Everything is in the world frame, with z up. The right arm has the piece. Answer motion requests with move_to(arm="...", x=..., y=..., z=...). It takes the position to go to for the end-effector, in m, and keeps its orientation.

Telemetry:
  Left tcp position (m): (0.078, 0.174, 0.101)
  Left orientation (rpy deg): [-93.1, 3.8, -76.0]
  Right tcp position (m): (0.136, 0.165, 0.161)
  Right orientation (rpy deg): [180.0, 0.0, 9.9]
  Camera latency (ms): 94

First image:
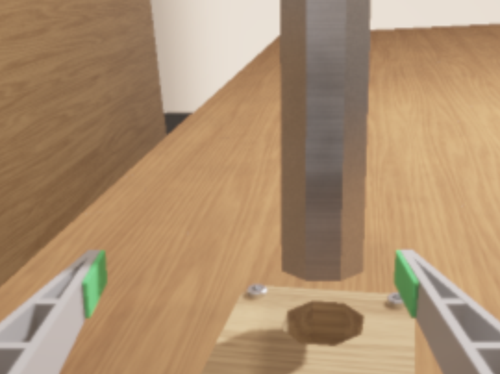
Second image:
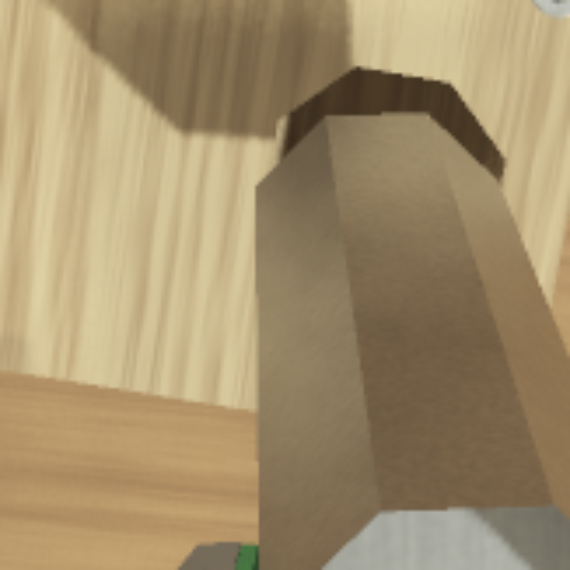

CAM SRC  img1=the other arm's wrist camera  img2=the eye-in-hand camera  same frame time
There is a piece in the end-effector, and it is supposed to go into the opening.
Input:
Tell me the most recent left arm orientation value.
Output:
[-93.1, 3.8, -76.0]

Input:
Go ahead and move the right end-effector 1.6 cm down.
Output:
move_to(arm="right", x=0.136, y=0.165, z=0.145)
